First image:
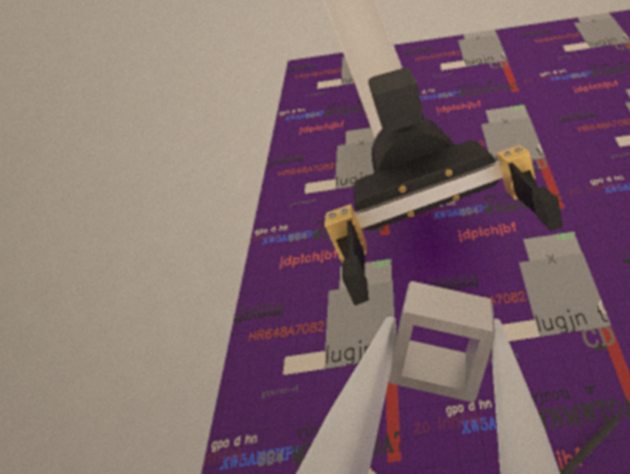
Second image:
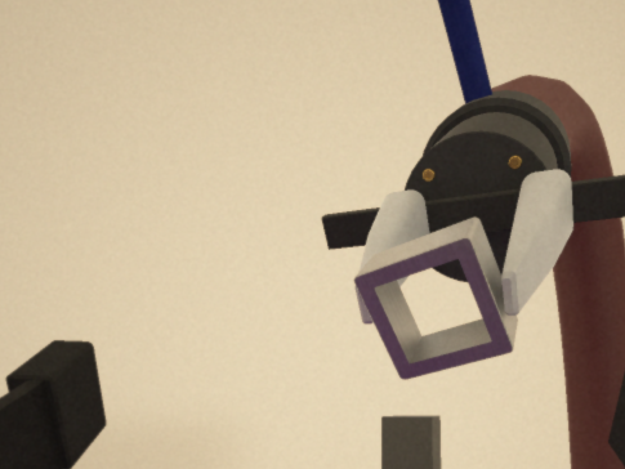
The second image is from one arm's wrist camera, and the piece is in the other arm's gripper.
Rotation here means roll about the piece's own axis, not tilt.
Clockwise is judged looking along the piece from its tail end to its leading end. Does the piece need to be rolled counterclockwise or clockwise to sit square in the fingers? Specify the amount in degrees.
Counterclockwise, 14°
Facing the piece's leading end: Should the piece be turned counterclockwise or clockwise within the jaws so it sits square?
Clockwise
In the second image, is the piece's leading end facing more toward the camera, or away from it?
Toward
